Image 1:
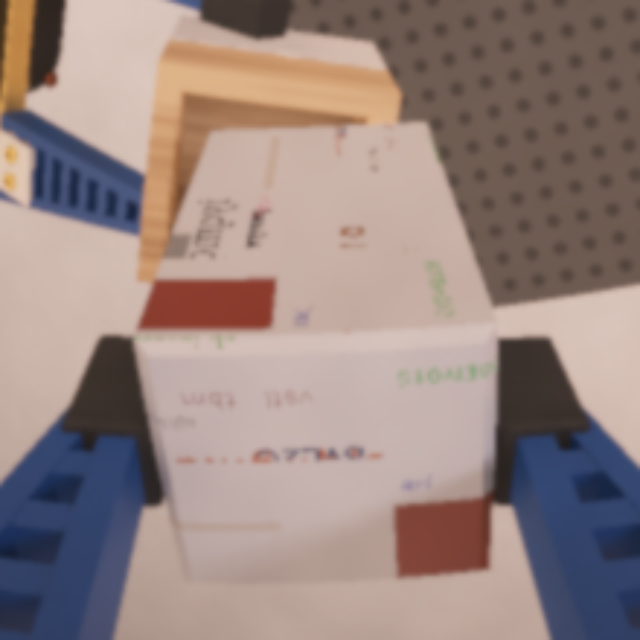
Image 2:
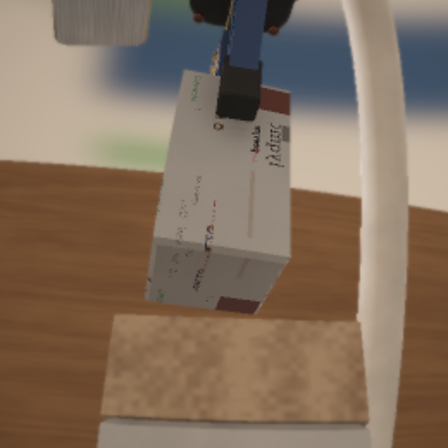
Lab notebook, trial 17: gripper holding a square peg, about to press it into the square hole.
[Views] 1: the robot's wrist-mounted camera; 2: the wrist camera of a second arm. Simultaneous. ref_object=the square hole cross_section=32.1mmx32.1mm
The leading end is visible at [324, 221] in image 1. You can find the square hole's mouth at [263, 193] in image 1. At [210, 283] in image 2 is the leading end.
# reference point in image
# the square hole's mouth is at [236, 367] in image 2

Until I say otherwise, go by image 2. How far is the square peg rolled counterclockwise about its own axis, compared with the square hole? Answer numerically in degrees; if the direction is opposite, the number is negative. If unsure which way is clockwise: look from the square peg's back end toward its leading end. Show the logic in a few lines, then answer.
Across its leading end, its midline runs from [152, 275] to [267, 291]
Matched to the square hole, that would run from [152, 281] to [269, 286]
So it's rolled about 12° counterclockwise
=> 12

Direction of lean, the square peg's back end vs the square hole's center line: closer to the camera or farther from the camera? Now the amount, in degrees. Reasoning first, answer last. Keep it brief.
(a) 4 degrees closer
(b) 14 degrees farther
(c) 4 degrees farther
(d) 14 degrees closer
Leading end at [210, 283]
50 mm back along its center line: [224, 133]
If it were straight, that would be at [222, 141]
The difference has a component of 8.5 px closer to the camera
At about 2.48 px/mm, that's 8.5 / 2.48 = 3.4 mm
Its back end leans asin(3.4 / 50) = 4° that way, so its leading end points farther from the camera
=> a

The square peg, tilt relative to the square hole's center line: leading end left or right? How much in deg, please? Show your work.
Leading end at [210, 283]
50 mm back along its center line: [224, 133]
If it were straight, that would be at [222, 141]
The difference has a component of 1.6 px right
At about 3.37 px/mm, that's 1.6 / 3.37 = 0.5 mm
Its back end leans asin(0.5 / 50) = 1° that way, so its leading end points left
=> Left, 1 degree

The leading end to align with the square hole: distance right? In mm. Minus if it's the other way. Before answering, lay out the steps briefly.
Leading end at [210, 283], square hole at [236, 367]
Gap along the axis ≈ 24.9 mm
Pushed straight in, it lands at [205, 380]
Its miss has a component of 30.6 px left
Scale that way ≈ 4.73 px/mm
Offset = 30.6 / 4.73 = 6.5 mm
=> 6.5

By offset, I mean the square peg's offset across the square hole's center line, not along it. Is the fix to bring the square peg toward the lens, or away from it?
Toward the lens, 8.3 mm.

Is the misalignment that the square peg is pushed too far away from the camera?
Yes
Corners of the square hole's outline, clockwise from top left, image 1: [183, 94], [367, 119], [339, 282], [165, 261]
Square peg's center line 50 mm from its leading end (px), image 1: [325, 426]
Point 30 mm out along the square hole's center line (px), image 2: [239, 247]
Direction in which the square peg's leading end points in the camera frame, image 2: [0.01, 0.89, -0.46]
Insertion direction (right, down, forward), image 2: [0.03, 0.86, -0.52]
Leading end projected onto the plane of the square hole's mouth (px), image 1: [314, 163]

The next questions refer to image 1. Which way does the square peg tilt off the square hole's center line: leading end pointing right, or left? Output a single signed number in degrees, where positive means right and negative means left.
4

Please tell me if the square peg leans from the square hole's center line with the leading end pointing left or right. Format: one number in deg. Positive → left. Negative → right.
-4
